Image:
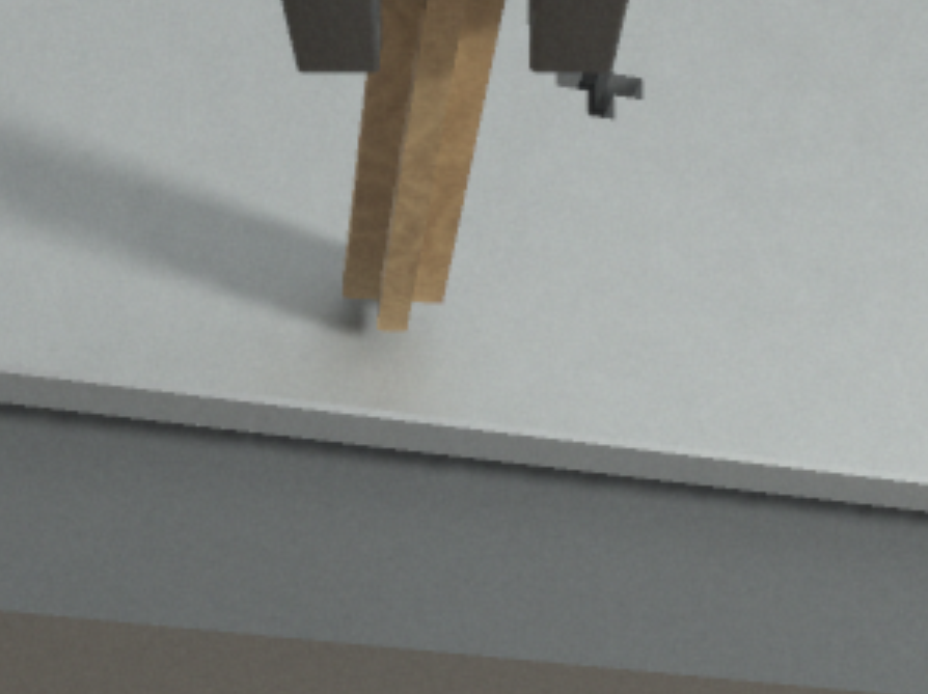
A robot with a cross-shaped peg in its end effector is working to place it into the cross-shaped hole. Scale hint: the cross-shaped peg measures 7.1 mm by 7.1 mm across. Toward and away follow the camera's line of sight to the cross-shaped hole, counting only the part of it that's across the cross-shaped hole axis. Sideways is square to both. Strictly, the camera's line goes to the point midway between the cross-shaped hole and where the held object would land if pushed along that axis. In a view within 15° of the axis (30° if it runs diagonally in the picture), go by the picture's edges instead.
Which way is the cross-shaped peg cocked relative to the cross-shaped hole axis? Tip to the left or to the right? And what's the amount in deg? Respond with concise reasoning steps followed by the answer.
Tip at [392, 291]
20 mm back along its center line: [420, 114]
If it were straight, that would be at [462, 117]
The difference has a component of 38.7 px to the left
At about 16.29 px/mm, that's 38.7 / 16.29 = 2.4 mm
Its top leans asin(2.4 / 20) = 7° that way, so its tip points to the right
Final answer: right, 7 degrees
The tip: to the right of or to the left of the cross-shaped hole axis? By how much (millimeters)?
left, 7.7 mm
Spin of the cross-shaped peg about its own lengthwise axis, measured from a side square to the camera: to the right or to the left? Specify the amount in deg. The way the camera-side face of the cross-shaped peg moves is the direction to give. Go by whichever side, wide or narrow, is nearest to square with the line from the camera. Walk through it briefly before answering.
Across its tip, its midline runs from [342, 288] to [442, 294]
Square to the camera, that would run from [342, 283] to [441, 299]
So it's rolled about 7° to the right
Final answer: right, 7 degrees
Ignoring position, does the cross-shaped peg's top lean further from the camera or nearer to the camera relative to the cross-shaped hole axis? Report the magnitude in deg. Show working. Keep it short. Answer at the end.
If it were straight, the cross-shaped peg would be seen about 35° from end-on
It's seen about 33° from end-on
Its top leans 35 - 33 = 2° nearer to the camera, so its tip points further from the camera
Final answer: nearer, 2 degrees
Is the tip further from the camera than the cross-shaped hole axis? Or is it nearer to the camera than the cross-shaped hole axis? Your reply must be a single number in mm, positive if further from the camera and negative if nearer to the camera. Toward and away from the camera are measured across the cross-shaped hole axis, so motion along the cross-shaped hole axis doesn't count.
-28.5
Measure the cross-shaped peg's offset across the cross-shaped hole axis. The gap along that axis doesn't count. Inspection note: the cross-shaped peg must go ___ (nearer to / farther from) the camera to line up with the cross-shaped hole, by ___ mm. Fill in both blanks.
Farther from, 28.5 mm
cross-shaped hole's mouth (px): [599, 82]
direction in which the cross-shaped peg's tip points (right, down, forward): [-0.12, 0.52, 0.85]
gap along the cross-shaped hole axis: 1.7 mm
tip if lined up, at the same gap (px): [606, 68]
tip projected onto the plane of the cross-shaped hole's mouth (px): [387, 304]
